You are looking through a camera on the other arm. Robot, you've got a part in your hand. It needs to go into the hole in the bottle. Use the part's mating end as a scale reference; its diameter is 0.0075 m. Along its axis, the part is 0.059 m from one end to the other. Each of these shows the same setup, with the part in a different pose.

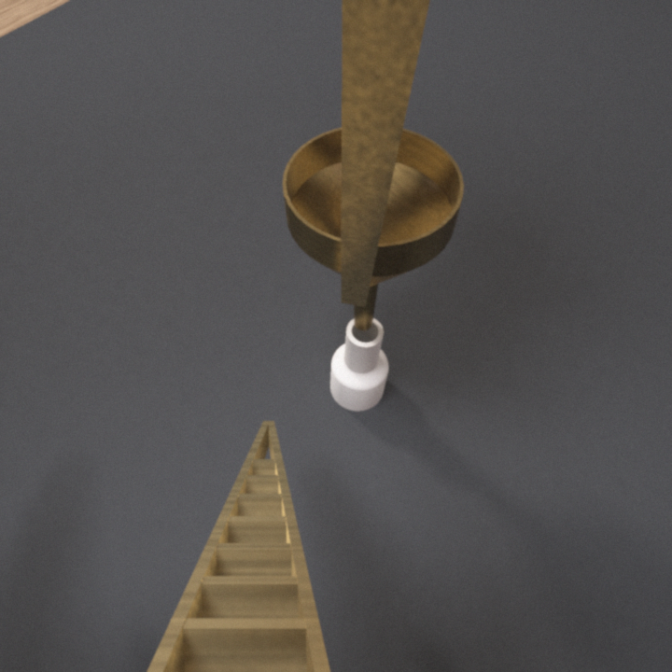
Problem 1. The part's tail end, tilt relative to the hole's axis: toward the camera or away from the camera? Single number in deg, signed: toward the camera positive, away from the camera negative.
-0.1

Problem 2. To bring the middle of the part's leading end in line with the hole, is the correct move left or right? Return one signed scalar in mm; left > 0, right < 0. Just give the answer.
-0.9

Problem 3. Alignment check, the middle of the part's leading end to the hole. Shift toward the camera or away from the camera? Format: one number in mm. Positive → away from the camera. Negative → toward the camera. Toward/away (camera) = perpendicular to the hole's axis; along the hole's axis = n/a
-2.7

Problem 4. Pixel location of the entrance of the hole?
[365, 331]

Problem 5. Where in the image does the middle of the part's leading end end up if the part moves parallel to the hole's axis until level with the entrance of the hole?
[363, 323]

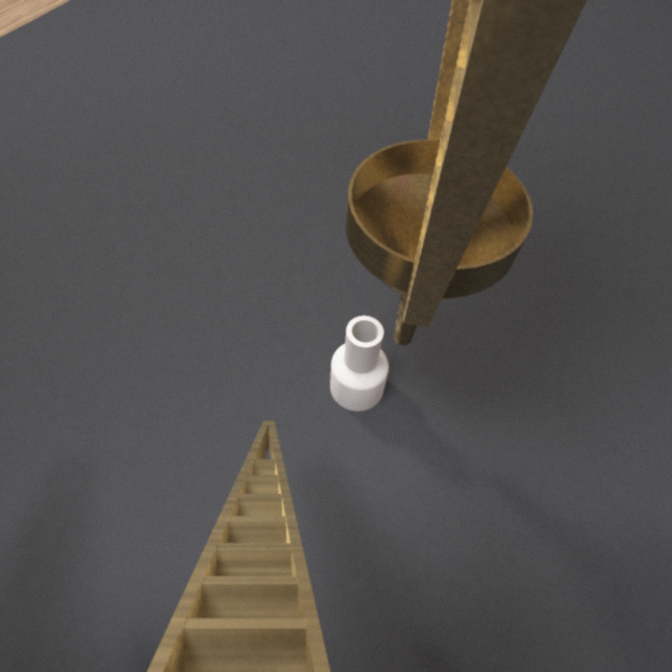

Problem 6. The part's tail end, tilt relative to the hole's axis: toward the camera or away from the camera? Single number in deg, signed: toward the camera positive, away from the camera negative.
-0.1

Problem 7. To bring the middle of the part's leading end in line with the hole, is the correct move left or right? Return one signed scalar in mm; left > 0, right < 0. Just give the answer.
+12.3

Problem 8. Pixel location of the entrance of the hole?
[365, 331]

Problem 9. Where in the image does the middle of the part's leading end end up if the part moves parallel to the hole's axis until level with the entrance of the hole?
[402, 338]

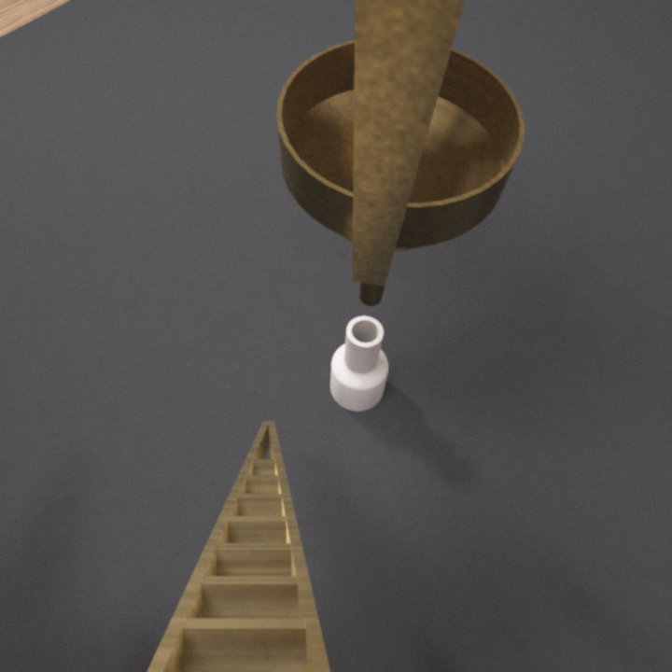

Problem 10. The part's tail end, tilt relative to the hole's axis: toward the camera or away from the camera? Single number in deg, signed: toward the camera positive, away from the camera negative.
+4.9

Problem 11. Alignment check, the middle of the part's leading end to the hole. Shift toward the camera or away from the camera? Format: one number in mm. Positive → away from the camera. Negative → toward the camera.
+8.0

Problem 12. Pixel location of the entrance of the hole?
[365, 331]

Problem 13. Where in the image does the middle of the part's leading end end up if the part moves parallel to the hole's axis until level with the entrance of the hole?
[362, 352]

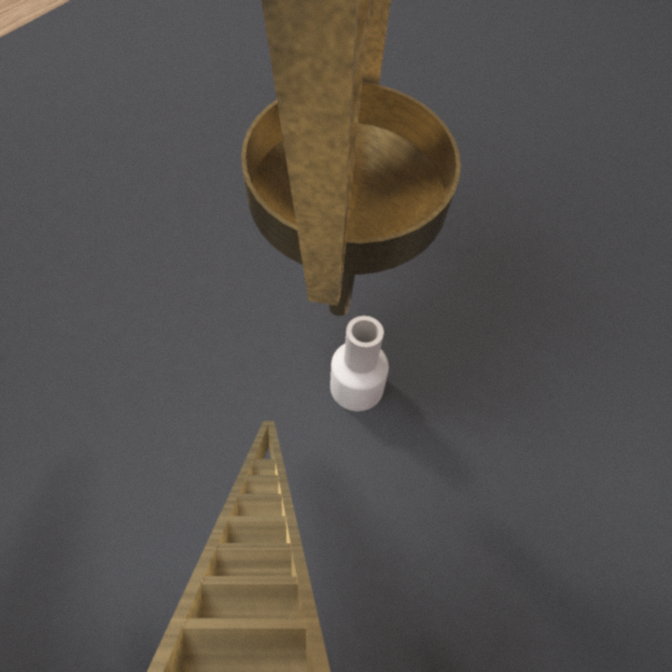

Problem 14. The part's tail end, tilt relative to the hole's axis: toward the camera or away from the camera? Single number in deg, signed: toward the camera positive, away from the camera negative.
+6.0

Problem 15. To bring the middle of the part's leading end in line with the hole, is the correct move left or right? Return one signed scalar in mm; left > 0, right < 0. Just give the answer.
-8.7

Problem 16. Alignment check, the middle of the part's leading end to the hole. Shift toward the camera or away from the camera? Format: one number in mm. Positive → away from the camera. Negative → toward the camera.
+4.2

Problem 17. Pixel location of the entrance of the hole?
[365, 331]

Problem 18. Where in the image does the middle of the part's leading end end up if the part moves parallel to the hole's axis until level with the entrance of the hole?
[336, 339]

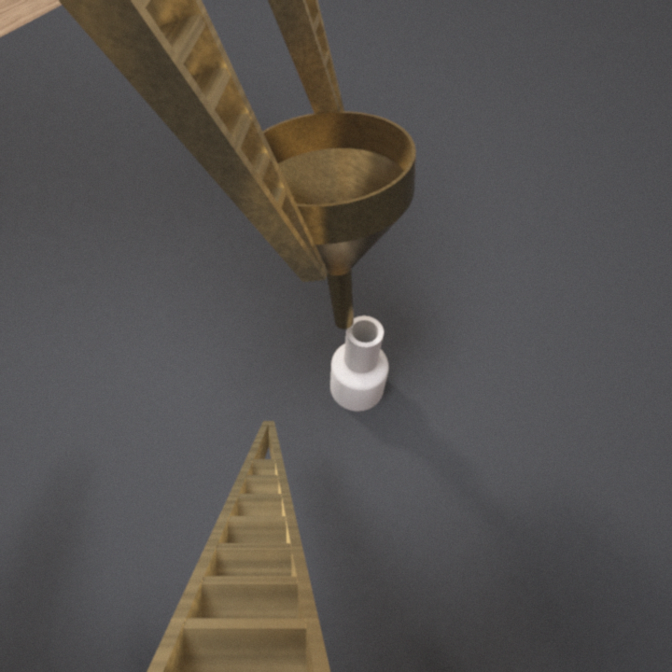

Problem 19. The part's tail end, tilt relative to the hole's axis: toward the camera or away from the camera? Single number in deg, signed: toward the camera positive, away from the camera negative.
-7.5

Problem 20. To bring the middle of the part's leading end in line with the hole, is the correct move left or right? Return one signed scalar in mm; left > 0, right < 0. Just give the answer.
-6.9

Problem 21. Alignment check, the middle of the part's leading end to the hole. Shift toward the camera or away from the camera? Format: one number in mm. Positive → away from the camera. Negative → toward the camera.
-0.2

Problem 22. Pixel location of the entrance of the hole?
[365, 331]

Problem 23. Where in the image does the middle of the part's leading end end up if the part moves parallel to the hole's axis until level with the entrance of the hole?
[343, 328]

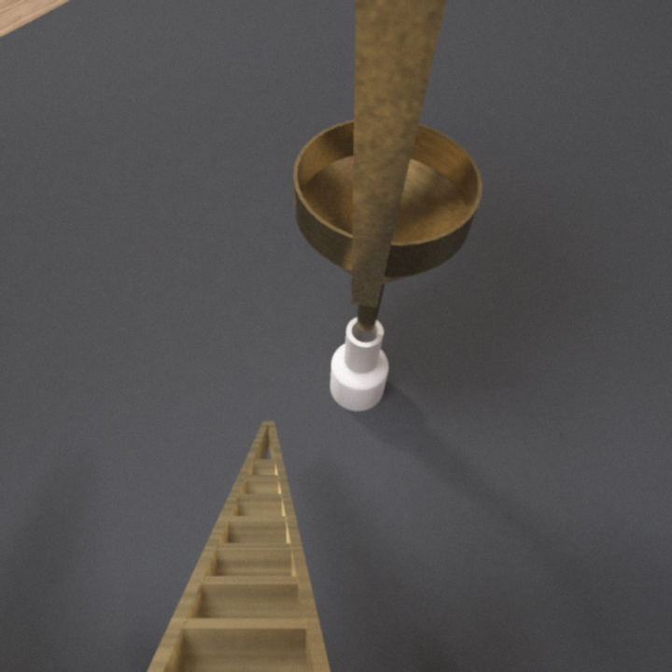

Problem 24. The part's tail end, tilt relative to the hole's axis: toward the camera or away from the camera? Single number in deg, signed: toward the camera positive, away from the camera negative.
0.0

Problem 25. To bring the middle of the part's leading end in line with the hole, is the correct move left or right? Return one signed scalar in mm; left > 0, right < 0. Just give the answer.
0.0

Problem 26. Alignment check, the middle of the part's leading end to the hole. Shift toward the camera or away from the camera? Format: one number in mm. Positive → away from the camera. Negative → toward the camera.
0.0

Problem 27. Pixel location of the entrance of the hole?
[365, 331]

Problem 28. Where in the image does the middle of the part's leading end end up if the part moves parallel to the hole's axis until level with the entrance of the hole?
[365, 331]

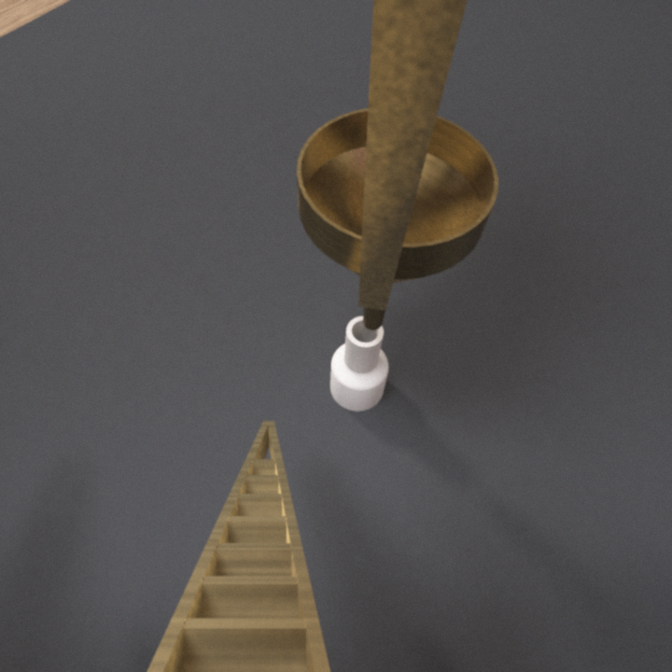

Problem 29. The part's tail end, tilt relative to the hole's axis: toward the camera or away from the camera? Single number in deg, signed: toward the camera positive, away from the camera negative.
+1.7

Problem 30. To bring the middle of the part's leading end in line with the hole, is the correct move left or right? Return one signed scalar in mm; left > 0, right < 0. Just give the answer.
+1.9

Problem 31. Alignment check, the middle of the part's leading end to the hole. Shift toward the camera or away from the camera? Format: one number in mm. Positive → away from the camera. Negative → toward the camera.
+2.9

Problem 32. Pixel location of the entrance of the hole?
[365, 331]

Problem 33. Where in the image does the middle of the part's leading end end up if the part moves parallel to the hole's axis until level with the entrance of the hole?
[369, 339]

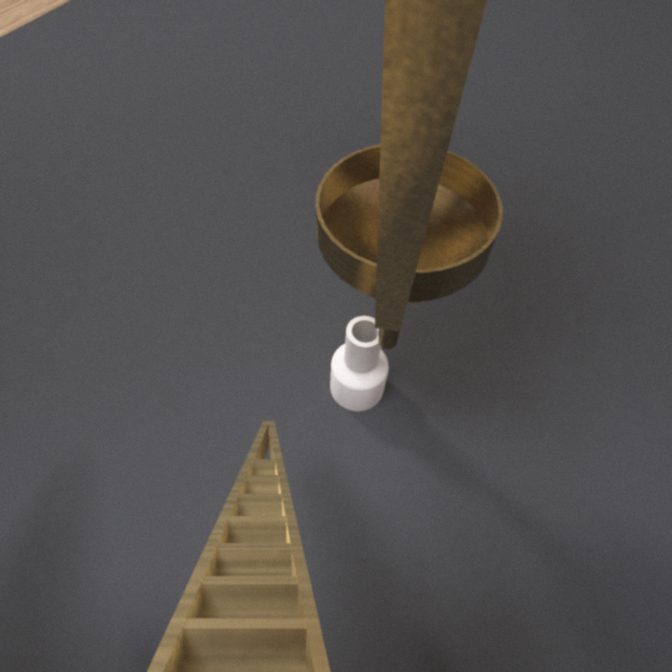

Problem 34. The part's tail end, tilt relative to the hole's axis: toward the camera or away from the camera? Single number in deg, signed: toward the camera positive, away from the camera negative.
0.0

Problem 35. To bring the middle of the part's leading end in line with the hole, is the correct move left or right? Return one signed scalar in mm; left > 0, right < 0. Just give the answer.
+7.7

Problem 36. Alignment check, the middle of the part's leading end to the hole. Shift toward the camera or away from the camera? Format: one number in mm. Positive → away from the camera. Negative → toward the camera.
+2.6

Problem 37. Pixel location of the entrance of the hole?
[365, 331]

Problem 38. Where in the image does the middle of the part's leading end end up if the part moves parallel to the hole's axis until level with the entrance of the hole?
[387, 342]
